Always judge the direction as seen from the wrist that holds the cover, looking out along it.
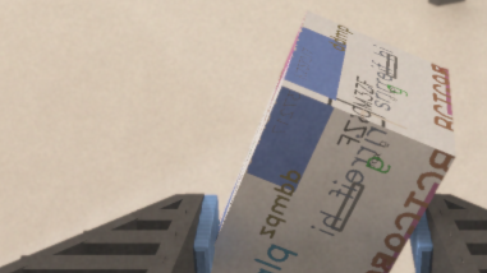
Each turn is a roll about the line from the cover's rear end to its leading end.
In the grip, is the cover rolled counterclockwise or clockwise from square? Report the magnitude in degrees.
22° clockwise
